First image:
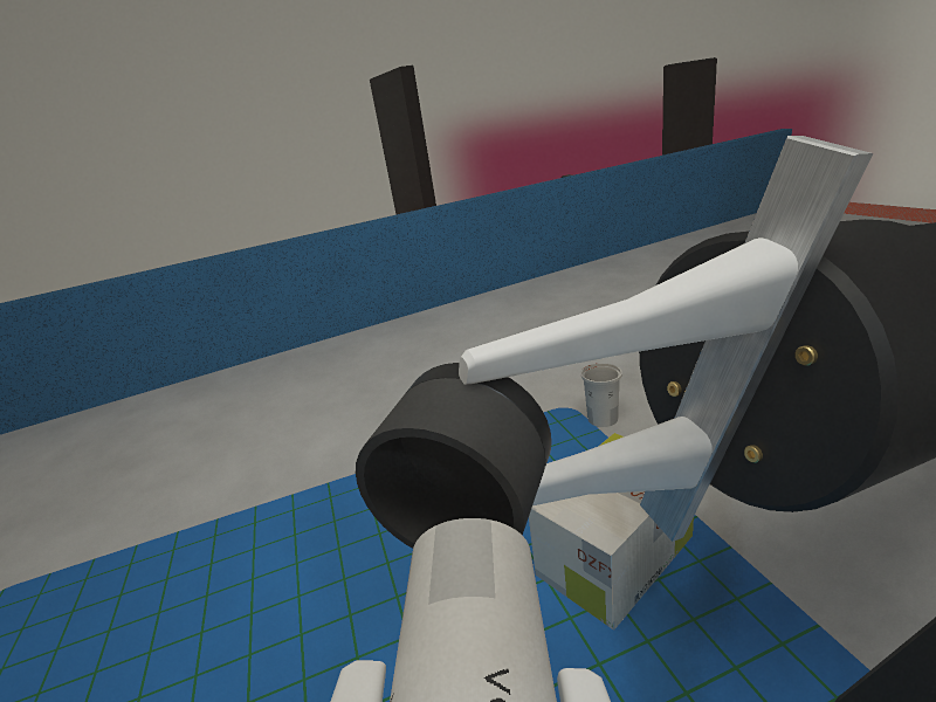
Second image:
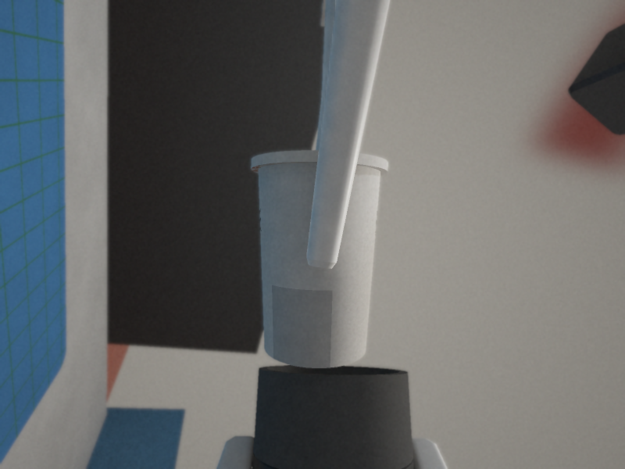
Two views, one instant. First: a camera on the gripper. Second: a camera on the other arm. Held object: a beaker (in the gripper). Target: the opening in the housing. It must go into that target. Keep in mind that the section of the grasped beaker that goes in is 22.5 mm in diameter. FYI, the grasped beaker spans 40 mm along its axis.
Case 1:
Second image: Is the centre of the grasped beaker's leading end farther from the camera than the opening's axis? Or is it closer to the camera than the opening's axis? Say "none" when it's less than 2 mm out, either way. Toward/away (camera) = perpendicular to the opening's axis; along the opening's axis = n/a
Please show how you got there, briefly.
The second image: leading end at (315, 346), opening at (332, 369)
The first image: leading end at (471, 556), opening at (435, 501)
Let g be the gap along the axis, d the offset away from the second image's camera, and s the offset to the right in the second image
s ≈ -4.1 mm
In the second image it looks 4.7 mm out along the axis: 1.0 g + 0.06 d = 4.7
In the first image it looks 11.0 mm across the axis (right is positive): -0.98 d - 0.21 s = 11.0
Solving: g = 5.3 mm, d = -10.3 mm
So: closer
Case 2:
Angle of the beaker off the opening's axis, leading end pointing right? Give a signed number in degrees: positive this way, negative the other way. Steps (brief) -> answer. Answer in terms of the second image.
Leading end at (315, 346)
10 mm back along its center line: (316, 301)
If it were straight, that would be at (315, 300)
The difference has a component of 0.7 px right
At about 4.41 px/mm, that's 0.7 / 4.41 = 0.2 mm
Its tail end leans asin(0.2 / 10) = 1° that way, so its leading end points left
So: -1
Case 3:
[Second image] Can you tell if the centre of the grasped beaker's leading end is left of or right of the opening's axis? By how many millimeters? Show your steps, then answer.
Leading end at (315, 346), opening at (332, 369)
Gap along the axis ≈ 5.4 mm
Pushed straight in, it lands at (314, 371)
Its miss has a component of 17.8 px left
Scale that way ≈ 4.3 px/mm
Offset = 17.8 / 4.3 = 4.1 mm
So: 4.1 mm left
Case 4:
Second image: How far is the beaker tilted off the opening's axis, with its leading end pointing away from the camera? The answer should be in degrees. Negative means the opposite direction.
21
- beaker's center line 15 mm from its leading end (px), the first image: (472, 636)
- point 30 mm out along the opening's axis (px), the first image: (357, 644)
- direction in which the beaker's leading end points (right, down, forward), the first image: [0.00, -0.56, 0.83]
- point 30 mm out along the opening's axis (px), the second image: (332, 251)
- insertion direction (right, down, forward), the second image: [-0.02, 0.95, -0.30]
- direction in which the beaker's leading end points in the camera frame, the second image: [-0.02, 1.00, 0.05]
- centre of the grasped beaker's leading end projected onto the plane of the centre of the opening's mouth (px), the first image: (480, 534)
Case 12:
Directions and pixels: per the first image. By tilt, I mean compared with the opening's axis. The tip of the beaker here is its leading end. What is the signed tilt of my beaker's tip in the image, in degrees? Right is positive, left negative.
-20°
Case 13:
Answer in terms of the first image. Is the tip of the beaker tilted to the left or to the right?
The tip is tilted to the left.
